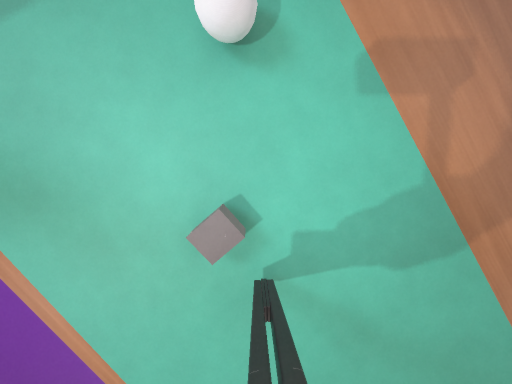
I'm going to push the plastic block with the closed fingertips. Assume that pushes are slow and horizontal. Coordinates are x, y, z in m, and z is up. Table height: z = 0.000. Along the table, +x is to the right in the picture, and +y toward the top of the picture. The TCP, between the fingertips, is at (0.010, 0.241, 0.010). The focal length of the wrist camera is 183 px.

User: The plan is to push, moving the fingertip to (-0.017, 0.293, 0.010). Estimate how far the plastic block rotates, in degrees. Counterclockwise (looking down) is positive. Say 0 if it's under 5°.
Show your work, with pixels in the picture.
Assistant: The push goes from (263, 285) to (231, 227).
In the picture, it goes mostly up.
The center of mass is at (217, 232).
The push's line passes right of the center of mass.
Pushing up, right of the center of mass, turns it counterclockwise.
Answer: 34
